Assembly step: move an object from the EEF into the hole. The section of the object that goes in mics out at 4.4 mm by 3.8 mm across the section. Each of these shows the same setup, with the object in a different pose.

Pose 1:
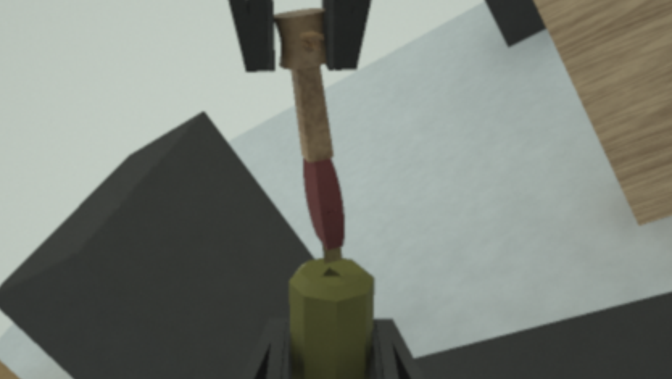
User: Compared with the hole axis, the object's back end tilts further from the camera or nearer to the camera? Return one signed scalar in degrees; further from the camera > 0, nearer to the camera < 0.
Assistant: -1
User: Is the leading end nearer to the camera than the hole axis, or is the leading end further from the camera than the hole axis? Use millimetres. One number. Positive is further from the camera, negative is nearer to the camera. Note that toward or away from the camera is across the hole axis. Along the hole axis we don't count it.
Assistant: -0.1
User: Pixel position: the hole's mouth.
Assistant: (331, 273)
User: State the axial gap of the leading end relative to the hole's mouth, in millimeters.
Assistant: 3.6 mm

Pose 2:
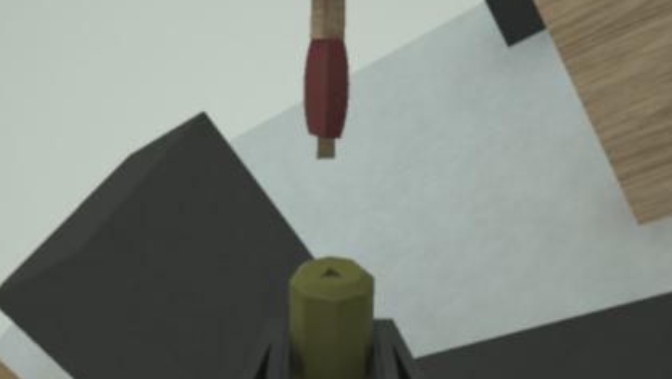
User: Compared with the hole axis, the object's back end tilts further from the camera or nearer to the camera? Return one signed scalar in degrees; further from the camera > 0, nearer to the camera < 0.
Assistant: 9
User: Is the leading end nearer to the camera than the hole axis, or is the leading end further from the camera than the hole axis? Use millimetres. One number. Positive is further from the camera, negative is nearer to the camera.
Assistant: 4.9
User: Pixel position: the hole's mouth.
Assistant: (331, 273)
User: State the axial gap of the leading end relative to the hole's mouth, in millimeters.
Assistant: 26.6 mm
